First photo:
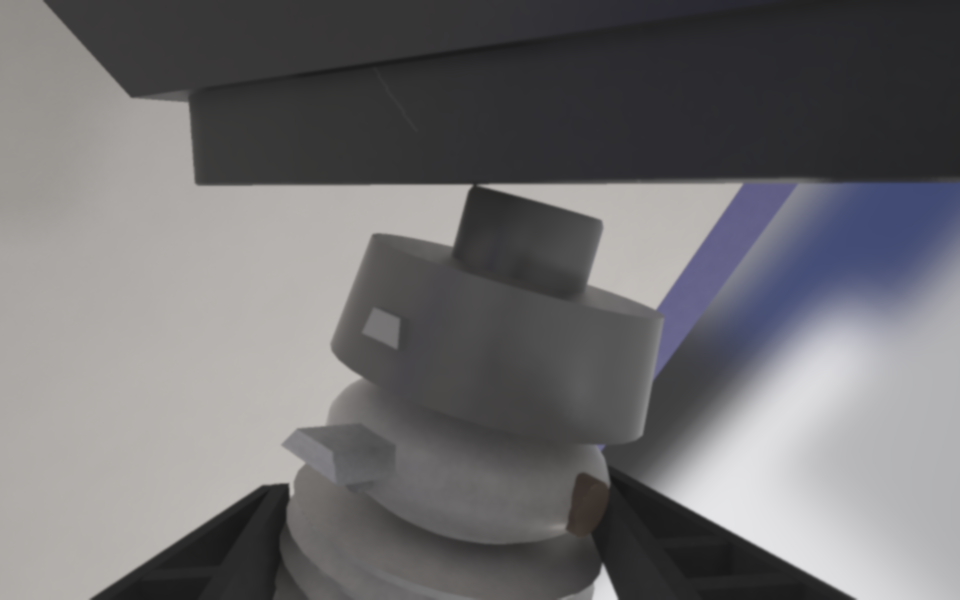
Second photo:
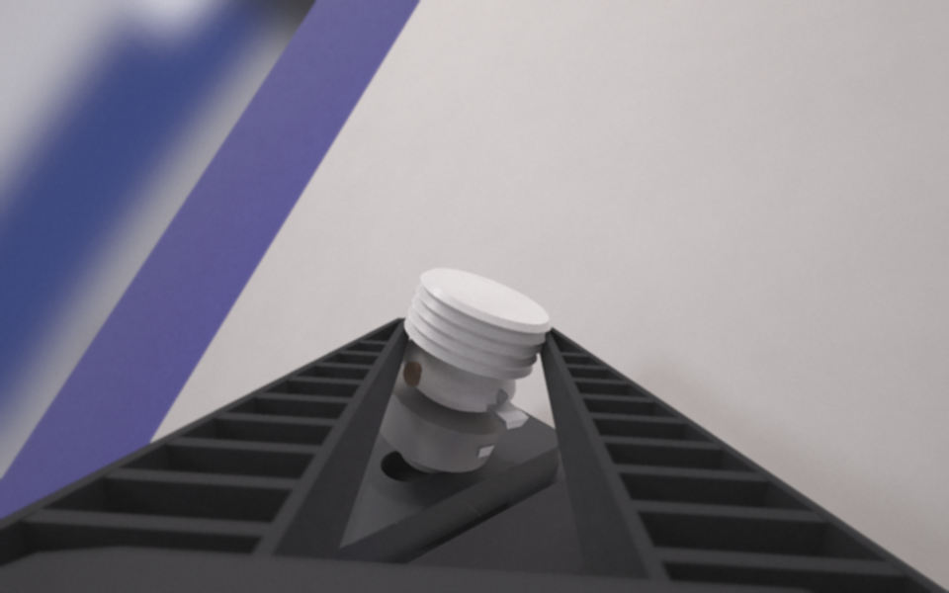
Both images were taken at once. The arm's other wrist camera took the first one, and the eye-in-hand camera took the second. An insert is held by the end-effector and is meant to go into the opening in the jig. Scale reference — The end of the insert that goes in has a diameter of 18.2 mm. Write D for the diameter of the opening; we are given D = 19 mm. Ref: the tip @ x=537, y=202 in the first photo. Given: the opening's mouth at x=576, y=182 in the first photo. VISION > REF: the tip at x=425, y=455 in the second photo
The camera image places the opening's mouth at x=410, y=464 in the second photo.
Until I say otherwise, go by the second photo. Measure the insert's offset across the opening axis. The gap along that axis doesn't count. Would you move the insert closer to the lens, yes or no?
Yes

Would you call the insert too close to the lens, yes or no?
No

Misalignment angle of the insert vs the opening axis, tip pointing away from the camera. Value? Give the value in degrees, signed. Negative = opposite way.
2

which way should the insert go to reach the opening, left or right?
left

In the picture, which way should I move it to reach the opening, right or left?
left

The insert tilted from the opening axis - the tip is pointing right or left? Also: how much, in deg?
left, 16°

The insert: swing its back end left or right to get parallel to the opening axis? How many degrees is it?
left, 16°
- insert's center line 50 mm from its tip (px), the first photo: x=438, y=554
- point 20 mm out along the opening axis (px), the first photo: x=575, y=336
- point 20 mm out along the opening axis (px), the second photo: x=412, y=410
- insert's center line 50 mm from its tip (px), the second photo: x=476, y=324
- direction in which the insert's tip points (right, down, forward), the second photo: [-0.35, 0.90, 0.26]
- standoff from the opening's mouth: 2.6 mm
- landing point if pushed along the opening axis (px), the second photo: x=424, y=462
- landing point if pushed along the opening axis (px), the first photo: x=537, y=182

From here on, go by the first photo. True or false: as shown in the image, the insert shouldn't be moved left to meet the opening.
True

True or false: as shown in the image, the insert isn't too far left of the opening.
False
